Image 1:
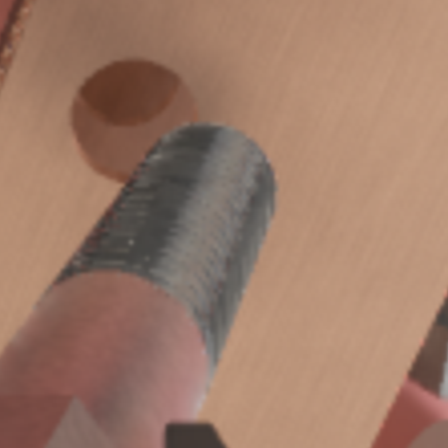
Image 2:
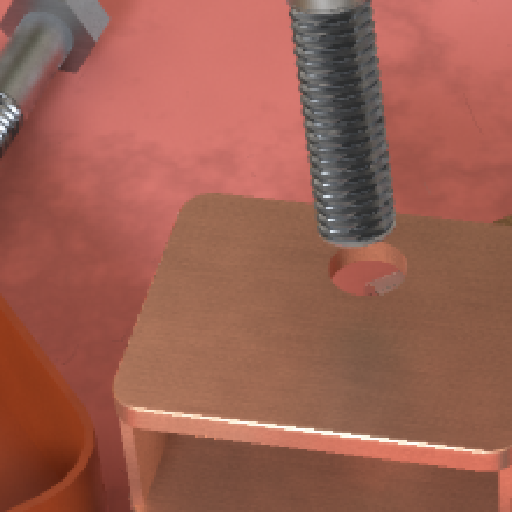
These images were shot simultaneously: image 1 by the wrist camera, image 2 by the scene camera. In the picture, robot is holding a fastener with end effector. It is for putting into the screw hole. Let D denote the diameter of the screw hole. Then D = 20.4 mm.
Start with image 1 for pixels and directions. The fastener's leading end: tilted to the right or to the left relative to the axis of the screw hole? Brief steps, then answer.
Leading end at (208, 185)
50 mm back along its center line: (138, 314)
If it were straight, that would be at (250, 309)
The difference has a component of 110.1 px to the left
At about 9.24 px/mm, that's 110.1 / 9.24 = 11.9 mm
Its back end leans asin(11.9 / 50) = 14° that way, so its leading end points to the right
Answer: right
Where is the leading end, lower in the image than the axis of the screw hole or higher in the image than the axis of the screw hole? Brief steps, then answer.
Leading end at (208, 185), screw hole at (133, 122)
Gap along the axis ≈ 23.4 mm
Pushed straight in, it lands at (195, 146)
Its miss has a component of 22.6 px toward the bottom of the picture
Scale that way ≈ 6.16 px/mm
Offset = 22.6 / 6.16 = 3.7 mm
Answer: lower
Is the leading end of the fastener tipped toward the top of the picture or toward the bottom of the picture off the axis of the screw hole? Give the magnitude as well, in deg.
2° up
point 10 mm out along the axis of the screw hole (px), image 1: (136, 136)
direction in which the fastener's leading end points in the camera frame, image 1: [0.34, -0.22, 0.91]
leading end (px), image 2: (357, 229)
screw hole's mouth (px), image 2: (368, 268)
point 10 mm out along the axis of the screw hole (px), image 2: (366, 239)
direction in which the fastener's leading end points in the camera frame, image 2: [0.08, 0.88, 0.47]
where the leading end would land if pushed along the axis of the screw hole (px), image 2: (360, 296)
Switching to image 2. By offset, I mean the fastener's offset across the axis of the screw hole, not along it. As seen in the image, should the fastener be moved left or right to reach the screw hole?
Right
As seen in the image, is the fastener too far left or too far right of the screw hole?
Too far left
